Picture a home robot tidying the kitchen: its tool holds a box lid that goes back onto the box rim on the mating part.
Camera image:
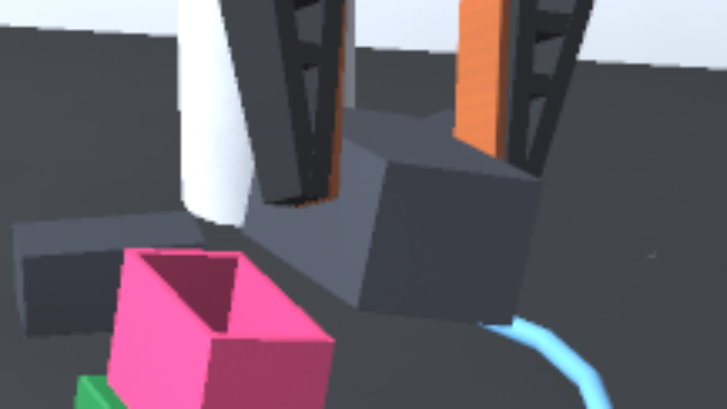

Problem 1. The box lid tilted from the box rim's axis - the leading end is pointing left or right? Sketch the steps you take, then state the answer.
Leading end at [371, 279]
20 mm back along its center line: [399, 148]
If it were straight, that would be at [394, 150]
The difference has a component of 5.1 px right
At about 6.81 px/mm, that's 5.1 / 6.81 = 0.7 mm
Its back end leans asin(0.7 / 20) = 2° that way, so its leading end points left
So: Left
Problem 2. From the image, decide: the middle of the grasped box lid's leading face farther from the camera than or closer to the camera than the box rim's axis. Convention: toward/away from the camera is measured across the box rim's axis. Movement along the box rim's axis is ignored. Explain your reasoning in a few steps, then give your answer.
Leading end at [371, 279], box rim at [226, 293]
Gap along the axis ≈ 2.9 mm
Pushed straight on, it lands at [368, 297]
Its miss has a component of 17.8 px farther from the camera
Scale that way ≈ 2.0 px/mm
Offset = 17.8 / 2.0 = 8.9 mm
So: Farther
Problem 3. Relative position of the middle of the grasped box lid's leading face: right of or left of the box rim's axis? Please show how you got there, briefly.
Leading end at [371, 279], box rim at [226, 293]
Gap along the axis ≈ 2.9 mm
Pushed straight on, it lands at [368, 297]
Its miss has a component of 140.9 px right
Scale that way ≈ 6.75 px/mm
Offset = 140.9 / 6.75 = 20.9 mm
So: Right
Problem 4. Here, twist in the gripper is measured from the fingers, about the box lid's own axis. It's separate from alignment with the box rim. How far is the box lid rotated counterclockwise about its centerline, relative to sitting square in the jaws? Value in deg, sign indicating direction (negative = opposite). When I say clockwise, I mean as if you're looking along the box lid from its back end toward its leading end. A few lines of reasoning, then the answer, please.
Across its leading end, its midline runs from [296, 270] to [446, 287]
Square in the fingers, that would run from [297, 271] to [444, 286]
So it's rolled about 3° clockwise
So: -3
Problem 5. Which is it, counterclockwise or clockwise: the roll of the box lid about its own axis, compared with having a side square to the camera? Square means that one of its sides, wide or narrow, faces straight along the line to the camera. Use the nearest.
Counterclockwise
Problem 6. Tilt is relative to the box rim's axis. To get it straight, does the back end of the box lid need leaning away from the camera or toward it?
Toward the camera
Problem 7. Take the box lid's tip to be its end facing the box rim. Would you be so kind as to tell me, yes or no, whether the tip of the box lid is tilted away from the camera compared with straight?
No
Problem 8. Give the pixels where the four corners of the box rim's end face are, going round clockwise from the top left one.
[125, 247], [240, 251], [334, 341], [211, 338]
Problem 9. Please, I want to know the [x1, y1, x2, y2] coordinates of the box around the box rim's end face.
[125, 247, 334, 341]
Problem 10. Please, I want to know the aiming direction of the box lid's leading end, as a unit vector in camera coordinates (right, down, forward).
[-0.18, 0.95, 0.26]
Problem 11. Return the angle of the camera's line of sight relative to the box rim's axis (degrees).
73°
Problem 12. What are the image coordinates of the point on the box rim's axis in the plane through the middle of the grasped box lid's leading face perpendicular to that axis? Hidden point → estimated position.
[229, 274]
